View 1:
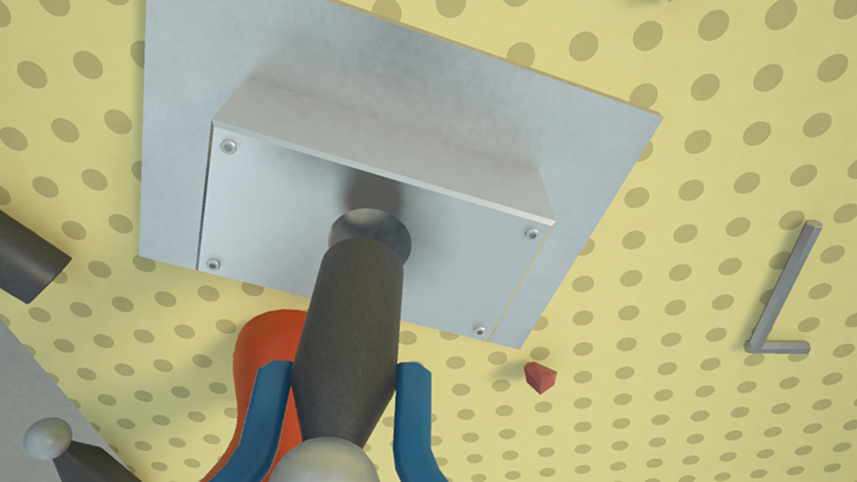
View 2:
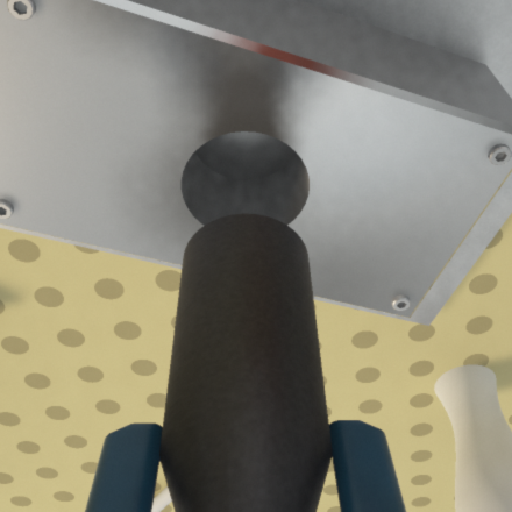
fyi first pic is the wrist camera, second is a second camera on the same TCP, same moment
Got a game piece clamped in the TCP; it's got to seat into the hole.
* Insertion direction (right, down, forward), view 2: [-0.03, -0.62, 0.78]
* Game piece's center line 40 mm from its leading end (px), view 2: [246, 473]
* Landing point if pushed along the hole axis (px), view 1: [368, 233]
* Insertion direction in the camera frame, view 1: [0.01, -0.58, 0.82]
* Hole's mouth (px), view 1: [369, 244]
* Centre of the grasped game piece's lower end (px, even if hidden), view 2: [246, 261]
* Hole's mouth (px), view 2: [245, 188]
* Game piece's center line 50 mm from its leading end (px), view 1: [334, 434]
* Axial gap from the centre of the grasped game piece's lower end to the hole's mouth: 17.2 mm
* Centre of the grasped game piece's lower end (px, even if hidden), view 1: [362, 270]
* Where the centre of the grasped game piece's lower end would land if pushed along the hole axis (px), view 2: [246, 204]
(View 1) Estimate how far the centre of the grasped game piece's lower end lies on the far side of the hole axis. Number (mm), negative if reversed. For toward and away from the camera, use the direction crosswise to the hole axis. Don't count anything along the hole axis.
-3.8
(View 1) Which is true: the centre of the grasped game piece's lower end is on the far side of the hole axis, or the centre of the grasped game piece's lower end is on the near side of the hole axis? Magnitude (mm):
Near side, 3.8 mm
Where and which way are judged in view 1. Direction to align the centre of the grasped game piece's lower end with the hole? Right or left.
Right
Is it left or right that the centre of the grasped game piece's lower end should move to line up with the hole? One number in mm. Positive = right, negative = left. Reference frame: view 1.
0.8
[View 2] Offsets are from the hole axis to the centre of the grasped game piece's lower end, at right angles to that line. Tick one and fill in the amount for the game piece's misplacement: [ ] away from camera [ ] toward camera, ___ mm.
Away from camera, 3.8 mm
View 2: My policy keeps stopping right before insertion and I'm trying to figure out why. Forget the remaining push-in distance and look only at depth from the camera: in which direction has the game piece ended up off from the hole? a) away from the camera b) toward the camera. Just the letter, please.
a
